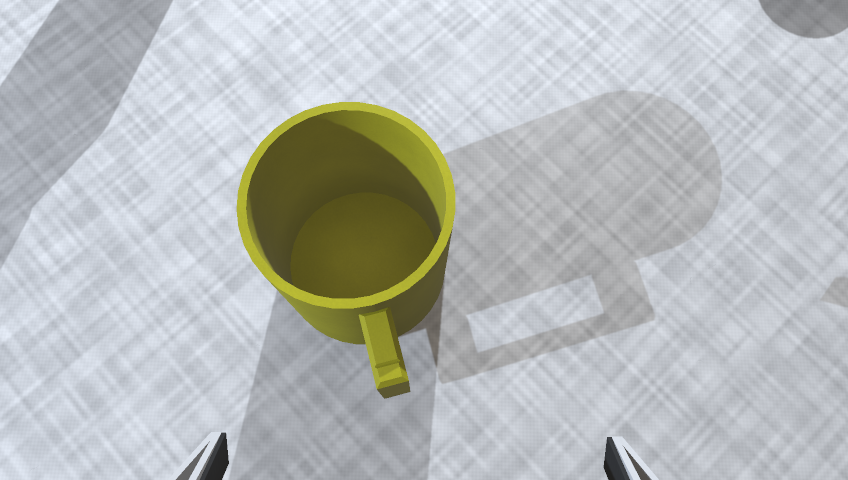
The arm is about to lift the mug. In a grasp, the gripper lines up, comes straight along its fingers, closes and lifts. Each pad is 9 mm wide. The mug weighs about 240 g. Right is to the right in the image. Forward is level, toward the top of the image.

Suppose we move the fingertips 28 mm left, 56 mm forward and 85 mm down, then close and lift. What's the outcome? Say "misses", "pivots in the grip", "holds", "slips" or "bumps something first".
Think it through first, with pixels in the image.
Open fingertips: [225, 290] and [463, 293]
Their height above the table: 76 mm
Way in: clear.
The fingers overlap it by 22 mm from their tips.
Width at the pads: 57 mm
Once gripped, the pads press on it head-on.
Weight: about 240 g
Center of mass: [361, 254]
The pads can hold that.
Answer: holds

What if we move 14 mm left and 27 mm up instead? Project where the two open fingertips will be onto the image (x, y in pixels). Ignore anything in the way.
[124, 449] and [573, 454]

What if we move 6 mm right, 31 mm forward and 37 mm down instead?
[288, 339] and [586, 342]

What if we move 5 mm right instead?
[249, 447] and [626, 451]
